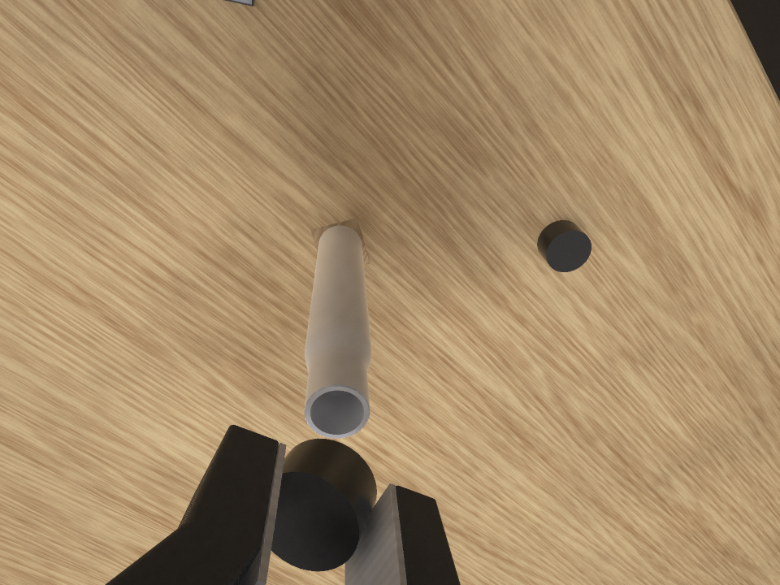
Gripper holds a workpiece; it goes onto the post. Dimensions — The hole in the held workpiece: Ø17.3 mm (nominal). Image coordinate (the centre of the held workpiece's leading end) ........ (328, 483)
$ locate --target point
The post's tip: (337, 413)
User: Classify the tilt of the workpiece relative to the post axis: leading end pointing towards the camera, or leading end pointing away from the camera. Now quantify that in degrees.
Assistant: Away, 9°

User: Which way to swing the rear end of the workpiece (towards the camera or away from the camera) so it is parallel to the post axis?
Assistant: Away

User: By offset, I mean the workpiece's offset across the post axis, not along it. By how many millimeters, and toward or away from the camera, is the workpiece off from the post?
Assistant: 0.8 mm away from the camera.

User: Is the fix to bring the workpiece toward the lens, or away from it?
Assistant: Toward the lens, 0.8 mm.

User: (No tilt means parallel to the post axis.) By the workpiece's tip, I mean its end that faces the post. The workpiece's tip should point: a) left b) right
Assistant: a

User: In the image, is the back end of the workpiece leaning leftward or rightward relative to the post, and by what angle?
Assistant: Leftward, 19°

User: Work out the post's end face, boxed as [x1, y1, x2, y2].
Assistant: [304, 385, 369, 439]

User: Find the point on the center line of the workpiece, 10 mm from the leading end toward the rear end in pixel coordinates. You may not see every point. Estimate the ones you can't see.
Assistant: (309, 515)

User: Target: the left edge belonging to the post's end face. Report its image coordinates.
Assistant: (304, 412)

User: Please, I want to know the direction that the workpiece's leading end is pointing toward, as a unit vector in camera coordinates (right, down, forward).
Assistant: [0.25, -0.23, 0.94]

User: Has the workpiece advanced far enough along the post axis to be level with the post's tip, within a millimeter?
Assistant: No

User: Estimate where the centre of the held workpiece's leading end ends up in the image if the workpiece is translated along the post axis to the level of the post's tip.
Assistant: (331, 415)

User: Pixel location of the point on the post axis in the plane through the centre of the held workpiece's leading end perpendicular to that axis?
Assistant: (336, 480)
